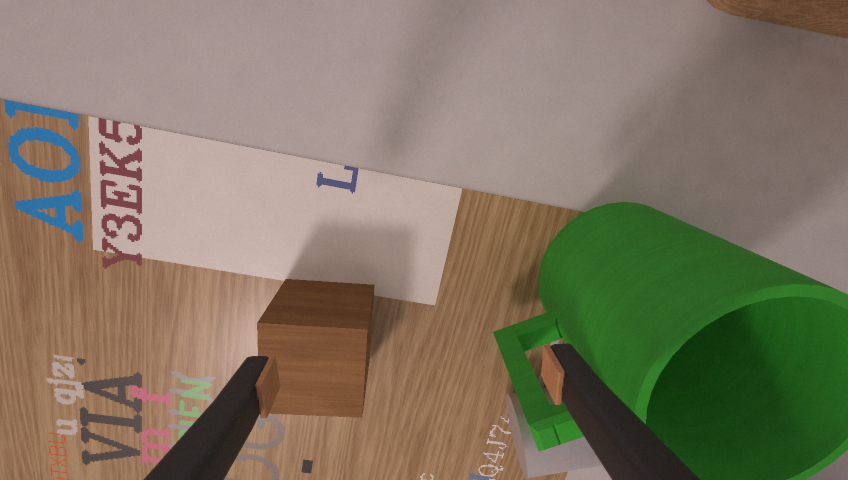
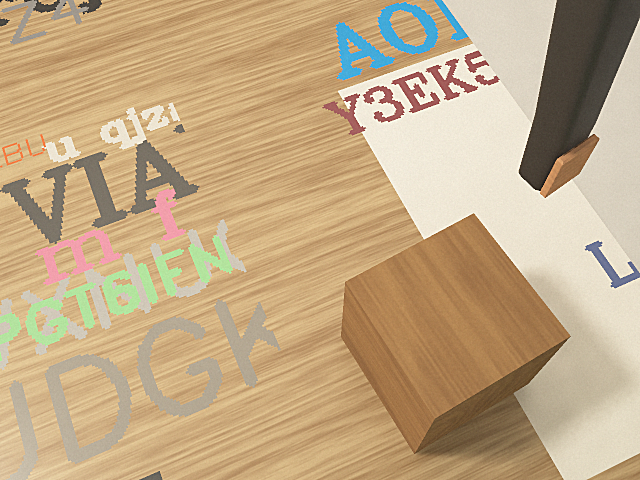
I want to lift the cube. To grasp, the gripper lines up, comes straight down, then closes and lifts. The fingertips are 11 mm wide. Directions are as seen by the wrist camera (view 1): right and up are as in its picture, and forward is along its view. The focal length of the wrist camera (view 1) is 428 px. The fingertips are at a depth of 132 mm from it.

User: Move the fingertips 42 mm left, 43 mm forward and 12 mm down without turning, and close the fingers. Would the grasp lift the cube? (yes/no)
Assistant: yes

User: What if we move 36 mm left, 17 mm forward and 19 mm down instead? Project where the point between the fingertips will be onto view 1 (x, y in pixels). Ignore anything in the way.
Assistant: (309, 405)

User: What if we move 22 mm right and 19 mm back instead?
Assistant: (493, 386)
